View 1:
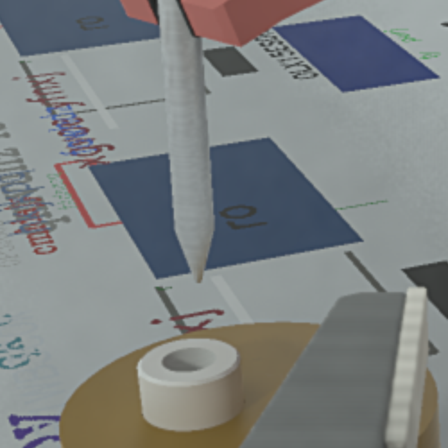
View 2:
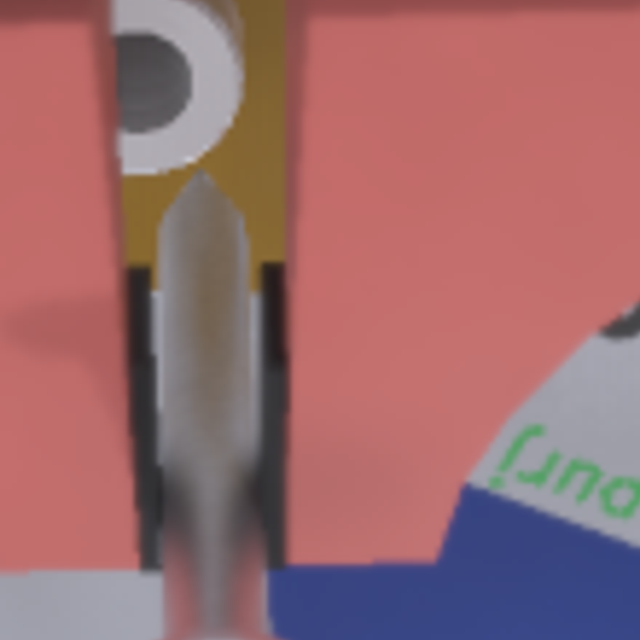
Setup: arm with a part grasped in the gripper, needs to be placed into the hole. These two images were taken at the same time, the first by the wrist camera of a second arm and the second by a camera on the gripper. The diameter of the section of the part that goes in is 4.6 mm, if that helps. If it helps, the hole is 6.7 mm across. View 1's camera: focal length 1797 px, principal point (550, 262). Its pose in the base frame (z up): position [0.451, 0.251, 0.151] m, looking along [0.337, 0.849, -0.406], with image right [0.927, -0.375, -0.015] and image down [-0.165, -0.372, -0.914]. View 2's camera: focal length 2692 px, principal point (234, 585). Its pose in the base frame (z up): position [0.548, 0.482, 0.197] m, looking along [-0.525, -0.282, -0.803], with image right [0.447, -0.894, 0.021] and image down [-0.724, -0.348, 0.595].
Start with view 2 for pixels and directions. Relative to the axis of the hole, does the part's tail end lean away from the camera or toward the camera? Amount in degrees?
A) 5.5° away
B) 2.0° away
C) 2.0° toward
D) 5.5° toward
C
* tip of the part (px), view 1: (198, 282)
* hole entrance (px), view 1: (188, 359)
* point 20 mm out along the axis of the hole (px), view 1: (172, 210)
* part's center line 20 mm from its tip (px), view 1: (187, 123)
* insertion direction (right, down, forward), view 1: [0.01, 0.91, 0.41]
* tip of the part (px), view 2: (200, 175)
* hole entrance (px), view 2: (137, 82)
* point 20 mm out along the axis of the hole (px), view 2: (134, 249)
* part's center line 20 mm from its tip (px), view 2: (206, 351)
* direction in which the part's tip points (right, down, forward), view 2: [-0.02, -0.57, 0.82]
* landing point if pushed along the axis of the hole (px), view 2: (198, 82)
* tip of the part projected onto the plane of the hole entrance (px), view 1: (207, 368)
